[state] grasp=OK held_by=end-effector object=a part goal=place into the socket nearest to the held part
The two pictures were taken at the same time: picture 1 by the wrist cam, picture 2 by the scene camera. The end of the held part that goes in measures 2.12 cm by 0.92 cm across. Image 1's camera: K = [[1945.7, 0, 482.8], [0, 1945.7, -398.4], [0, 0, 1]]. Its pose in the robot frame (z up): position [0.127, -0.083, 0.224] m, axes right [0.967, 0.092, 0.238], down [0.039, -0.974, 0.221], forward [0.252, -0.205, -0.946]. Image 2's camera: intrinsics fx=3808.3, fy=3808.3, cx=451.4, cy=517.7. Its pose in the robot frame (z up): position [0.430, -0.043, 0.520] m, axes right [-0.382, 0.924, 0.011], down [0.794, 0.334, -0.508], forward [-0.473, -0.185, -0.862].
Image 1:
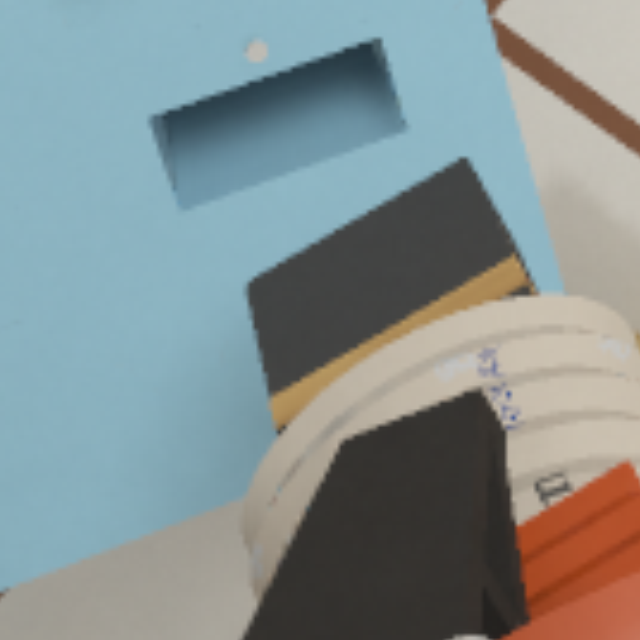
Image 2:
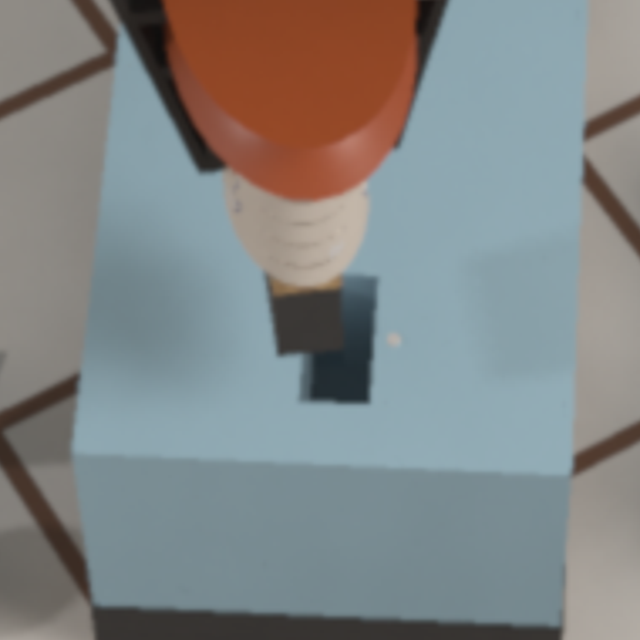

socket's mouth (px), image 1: [280, 124]
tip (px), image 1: [379, 257]
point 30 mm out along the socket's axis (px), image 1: [334, 307]
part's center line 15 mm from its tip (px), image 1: [415, 361]
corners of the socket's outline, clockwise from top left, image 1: [148, 117], [380, 36], [408, 130], [180, 212]
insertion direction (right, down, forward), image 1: [-0.24, -0.22, 0.95]
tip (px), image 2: [300, 293]
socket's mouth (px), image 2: [338, 338]
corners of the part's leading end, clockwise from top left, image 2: [259, 238], [321, 230], [341, 349], [278, 357]
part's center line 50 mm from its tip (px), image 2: [290, 75]
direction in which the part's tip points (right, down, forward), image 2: [-0.01, 0.51, 0.86]
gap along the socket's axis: 18 mm
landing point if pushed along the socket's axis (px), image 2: [303, 364]
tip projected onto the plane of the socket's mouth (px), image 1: [342, 151]
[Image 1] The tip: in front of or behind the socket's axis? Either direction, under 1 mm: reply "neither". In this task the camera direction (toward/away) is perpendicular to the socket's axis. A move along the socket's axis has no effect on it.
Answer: behind
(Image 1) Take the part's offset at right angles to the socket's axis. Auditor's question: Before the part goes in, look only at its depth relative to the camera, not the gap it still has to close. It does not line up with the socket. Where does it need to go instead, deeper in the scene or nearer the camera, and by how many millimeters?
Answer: Nearer the camera, 5 mm
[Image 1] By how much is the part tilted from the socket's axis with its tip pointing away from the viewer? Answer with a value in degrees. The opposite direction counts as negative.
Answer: 0
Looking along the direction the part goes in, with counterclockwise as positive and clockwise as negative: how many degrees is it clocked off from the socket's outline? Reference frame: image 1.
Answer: 12°
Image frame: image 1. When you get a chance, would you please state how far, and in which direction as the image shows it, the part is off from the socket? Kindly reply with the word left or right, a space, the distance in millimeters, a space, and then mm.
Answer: right 5 mm
